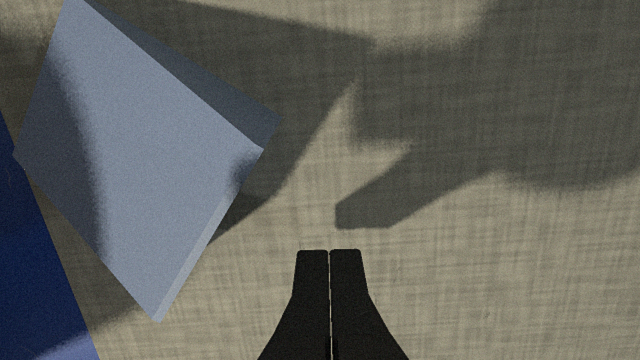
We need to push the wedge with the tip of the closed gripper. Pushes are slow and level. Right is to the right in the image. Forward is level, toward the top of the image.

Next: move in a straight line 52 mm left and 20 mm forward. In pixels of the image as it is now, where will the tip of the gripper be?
[121, 192]

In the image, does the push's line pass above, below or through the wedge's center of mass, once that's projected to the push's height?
Below it

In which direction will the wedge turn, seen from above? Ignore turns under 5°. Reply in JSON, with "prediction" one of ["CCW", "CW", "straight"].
{"prediction": "CW"}
